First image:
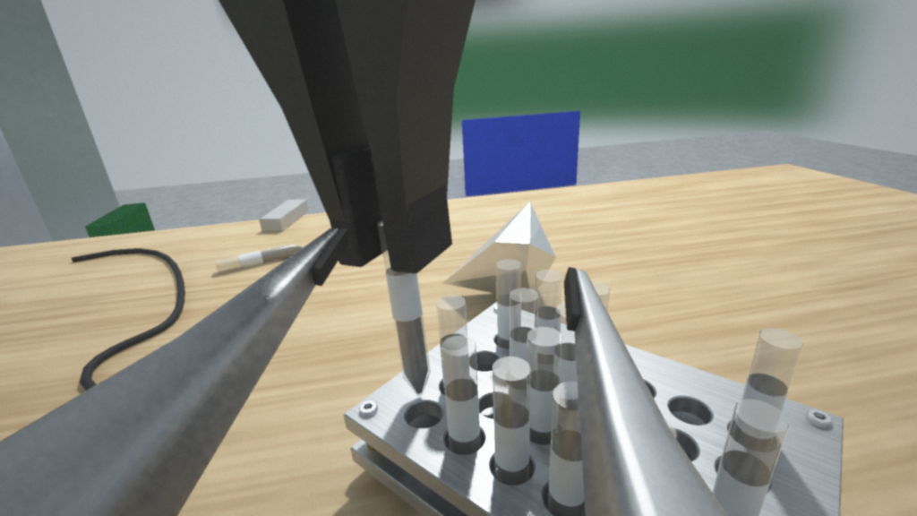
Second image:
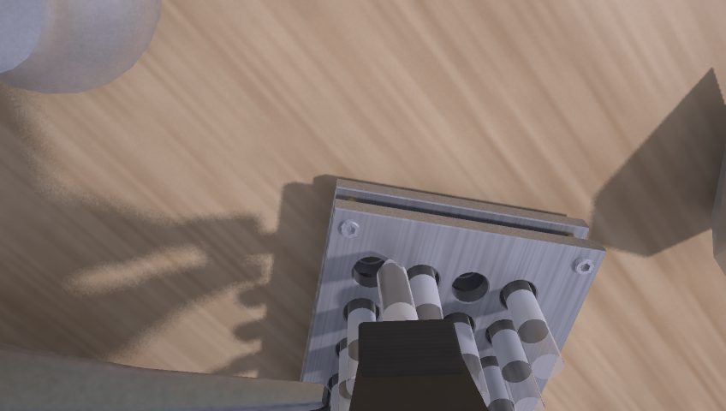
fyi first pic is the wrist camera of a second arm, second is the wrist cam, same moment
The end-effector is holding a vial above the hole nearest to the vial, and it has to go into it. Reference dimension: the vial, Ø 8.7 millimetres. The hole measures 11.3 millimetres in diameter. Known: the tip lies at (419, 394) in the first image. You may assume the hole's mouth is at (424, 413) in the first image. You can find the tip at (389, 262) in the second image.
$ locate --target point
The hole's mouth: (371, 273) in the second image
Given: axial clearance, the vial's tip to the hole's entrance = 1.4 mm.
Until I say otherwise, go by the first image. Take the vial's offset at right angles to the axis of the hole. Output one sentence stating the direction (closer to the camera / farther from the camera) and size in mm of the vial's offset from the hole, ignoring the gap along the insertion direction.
The vial is 7.1 mm farther from the camera.

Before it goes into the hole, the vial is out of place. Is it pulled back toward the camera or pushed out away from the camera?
Pushed out
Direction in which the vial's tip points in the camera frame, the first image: [0.10, 0.94, 0.34]

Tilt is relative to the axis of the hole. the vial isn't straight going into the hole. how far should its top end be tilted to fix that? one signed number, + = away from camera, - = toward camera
-5°

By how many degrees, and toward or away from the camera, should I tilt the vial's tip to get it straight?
5 degrees, away from the camera.
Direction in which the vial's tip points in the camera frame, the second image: [-0.05, -0.40, 0.91]
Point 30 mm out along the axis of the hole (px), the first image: (414, 329)
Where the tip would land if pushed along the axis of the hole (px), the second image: (388, 259)
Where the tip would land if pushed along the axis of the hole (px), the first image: (420, 397)
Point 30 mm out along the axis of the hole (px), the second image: (373, 339)

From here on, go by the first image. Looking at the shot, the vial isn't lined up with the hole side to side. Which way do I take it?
Right

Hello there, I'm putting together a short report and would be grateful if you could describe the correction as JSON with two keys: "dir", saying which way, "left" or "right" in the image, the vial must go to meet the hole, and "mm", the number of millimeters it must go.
{"dir": "right", "mm": 0.7}

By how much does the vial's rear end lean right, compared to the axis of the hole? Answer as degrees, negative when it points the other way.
-2

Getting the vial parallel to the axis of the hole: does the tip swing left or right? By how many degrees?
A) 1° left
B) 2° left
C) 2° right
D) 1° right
B
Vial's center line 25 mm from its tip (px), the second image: (398, 310)

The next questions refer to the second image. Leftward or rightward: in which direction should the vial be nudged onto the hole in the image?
Leftward

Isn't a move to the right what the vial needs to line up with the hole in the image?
No

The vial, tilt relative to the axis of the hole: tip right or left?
Left

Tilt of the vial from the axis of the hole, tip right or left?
Left
